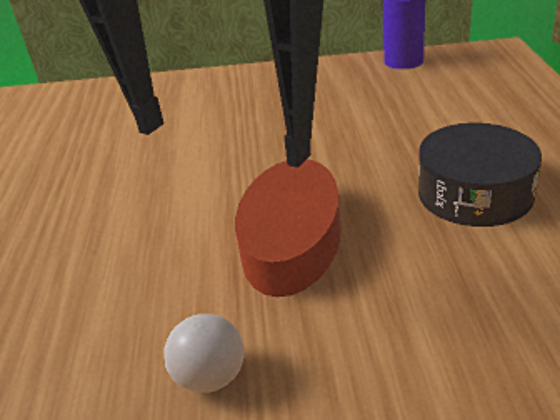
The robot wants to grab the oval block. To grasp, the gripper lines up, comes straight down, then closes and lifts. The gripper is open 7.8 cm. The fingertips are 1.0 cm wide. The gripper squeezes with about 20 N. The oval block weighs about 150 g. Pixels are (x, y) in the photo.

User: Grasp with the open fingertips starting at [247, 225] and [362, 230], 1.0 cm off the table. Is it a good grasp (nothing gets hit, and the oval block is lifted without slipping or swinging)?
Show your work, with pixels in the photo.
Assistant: Way in: a finger hits the oval block at [245, 197].
Answer: No.
